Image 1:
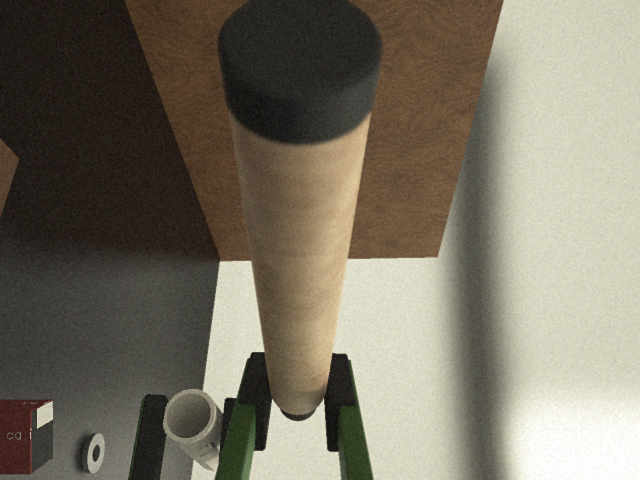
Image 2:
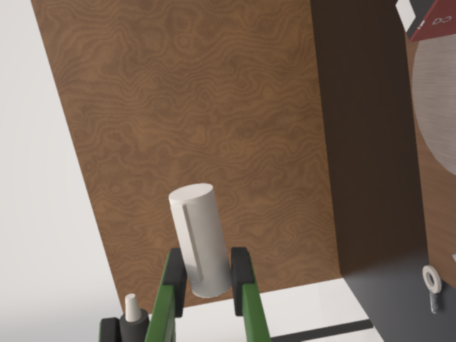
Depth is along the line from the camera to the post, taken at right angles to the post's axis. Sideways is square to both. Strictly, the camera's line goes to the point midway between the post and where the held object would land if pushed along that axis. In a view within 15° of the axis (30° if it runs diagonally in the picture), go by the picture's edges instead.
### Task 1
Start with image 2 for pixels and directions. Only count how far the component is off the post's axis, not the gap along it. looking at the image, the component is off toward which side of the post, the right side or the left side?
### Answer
the right side

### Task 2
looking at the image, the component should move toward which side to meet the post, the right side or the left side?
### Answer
the left side

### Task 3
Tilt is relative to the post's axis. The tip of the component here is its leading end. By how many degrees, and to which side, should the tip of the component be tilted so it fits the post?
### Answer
6° to the left

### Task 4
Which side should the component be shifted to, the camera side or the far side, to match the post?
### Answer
The far side, 7.4 mm.

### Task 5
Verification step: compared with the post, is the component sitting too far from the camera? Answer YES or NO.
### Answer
NO
